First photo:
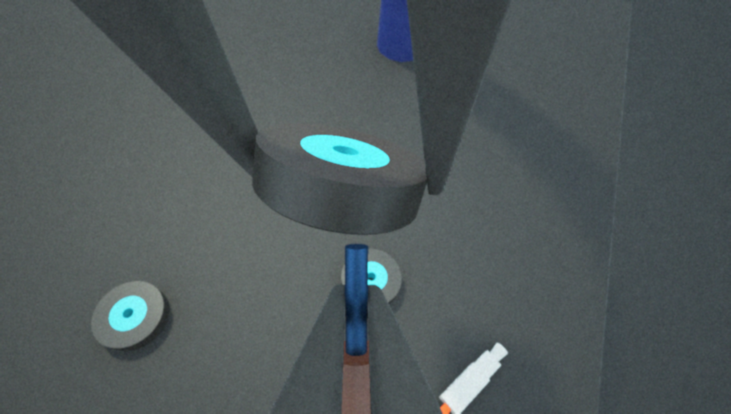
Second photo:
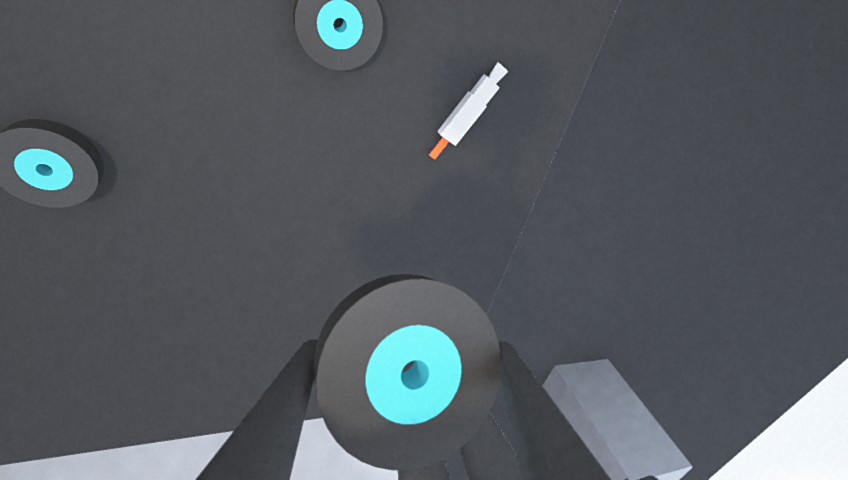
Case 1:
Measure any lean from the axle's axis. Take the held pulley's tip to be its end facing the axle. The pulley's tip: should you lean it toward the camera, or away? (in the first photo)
toward
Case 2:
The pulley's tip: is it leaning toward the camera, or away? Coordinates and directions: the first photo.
away
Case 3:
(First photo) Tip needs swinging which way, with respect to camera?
Toward the camera.
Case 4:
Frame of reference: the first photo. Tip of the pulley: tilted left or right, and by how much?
Left by 11°
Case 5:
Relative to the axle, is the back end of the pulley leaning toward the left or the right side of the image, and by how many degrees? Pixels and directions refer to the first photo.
Toward the right side, 11 degrees
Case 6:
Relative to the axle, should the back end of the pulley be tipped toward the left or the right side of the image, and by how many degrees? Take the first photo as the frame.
Toward the left side, 11 degrees
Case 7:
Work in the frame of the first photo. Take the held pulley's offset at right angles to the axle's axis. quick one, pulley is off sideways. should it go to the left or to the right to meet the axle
to the right
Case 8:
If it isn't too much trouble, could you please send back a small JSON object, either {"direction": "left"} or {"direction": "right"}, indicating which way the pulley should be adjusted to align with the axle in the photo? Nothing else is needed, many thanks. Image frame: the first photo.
{"direction": "right"}
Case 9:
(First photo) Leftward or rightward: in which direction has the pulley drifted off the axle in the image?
Leftward
